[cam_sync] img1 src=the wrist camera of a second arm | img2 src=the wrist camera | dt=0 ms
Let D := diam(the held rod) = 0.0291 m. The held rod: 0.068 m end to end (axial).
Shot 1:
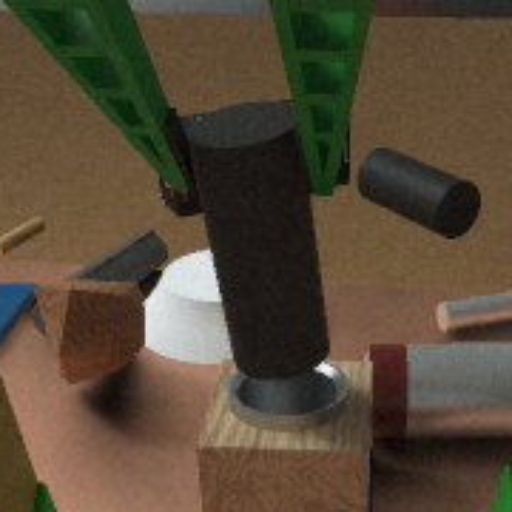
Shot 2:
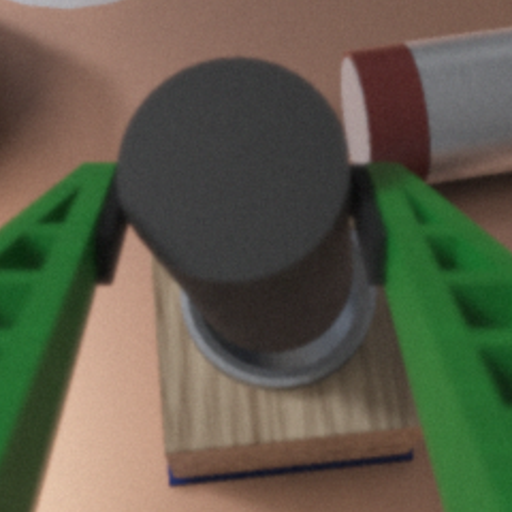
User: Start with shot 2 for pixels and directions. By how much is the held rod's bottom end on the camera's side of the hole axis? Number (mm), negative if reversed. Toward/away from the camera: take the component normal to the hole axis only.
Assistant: +0.5
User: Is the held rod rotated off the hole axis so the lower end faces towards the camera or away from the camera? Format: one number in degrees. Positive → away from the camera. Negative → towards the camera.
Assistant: +6.3
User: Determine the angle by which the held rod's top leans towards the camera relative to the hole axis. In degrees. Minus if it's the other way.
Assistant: +6.3
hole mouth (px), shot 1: (287, 384)
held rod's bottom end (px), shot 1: (281, 352)
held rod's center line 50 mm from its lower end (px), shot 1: (254, 192)
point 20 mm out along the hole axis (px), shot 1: (285, 325)
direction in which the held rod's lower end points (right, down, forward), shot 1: [0.14, 0.74, 0.66]
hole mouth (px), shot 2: (278, 287)
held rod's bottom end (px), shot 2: (272, 271)
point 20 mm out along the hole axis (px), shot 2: (281, 255)
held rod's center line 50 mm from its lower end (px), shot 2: (245, 202)
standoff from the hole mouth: 11.2 mm
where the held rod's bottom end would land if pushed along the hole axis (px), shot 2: (270, 289)
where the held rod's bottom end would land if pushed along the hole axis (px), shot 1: (282, 384)
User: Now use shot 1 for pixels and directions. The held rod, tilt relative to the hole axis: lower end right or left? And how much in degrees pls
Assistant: right, 6.8°
